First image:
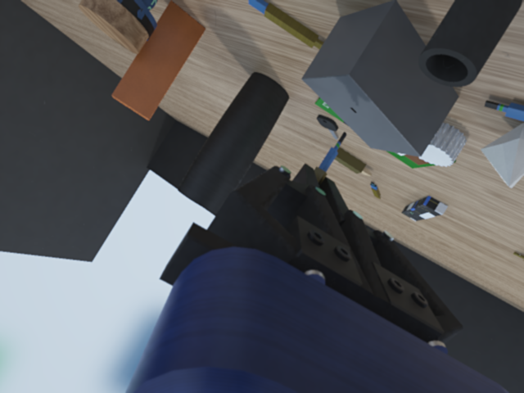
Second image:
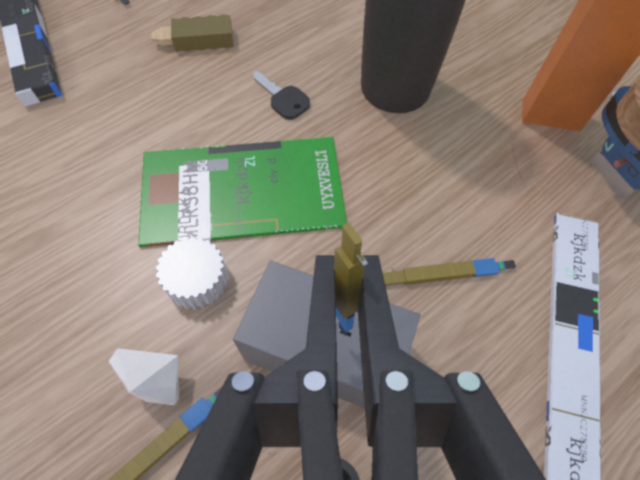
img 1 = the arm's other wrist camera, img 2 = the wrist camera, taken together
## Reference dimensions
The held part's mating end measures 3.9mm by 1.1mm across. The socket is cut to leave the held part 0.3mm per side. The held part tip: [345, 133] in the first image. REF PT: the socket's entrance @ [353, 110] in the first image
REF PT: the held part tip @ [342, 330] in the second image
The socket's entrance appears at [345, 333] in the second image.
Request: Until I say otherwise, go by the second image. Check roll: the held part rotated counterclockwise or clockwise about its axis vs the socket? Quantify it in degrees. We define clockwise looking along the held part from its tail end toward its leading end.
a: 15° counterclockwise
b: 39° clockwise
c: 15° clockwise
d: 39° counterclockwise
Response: b
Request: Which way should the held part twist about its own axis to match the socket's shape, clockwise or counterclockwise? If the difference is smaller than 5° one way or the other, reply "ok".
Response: counterclockwise
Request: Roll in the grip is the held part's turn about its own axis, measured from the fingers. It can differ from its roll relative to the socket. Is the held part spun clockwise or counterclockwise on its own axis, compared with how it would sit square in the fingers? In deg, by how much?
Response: counterclockwise, 31°
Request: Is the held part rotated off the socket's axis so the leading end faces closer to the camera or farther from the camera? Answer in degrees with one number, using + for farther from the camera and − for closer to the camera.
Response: -4
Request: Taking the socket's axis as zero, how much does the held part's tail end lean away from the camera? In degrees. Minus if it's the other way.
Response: 4
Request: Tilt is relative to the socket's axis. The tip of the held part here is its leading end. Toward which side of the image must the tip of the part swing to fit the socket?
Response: Left
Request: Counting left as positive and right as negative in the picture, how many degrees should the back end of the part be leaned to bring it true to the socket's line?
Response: -2°
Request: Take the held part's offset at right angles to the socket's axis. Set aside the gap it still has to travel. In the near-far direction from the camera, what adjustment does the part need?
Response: Move it farther from the camera.
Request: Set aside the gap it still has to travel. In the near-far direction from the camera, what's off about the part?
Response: It's too near the camera.
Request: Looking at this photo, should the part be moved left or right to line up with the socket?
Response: It should be moved right.
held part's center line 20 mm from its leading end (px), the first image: [322, 169]
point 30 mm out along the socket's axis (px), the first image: [320, 162]
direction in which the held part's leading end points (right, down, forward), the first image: [0.52, -0.85, -0.09]
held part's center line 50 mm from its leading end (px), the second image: [349, 261]
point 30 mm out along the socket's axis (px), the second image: [351, 307]
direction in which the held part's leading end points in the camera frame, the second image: [0.00, 0.51, 0.86]
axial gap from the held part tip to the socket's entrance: 12.2 mm
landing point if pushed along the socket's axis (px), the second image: [340, 339]
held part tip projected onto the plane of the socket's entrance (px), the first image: [359, 111]
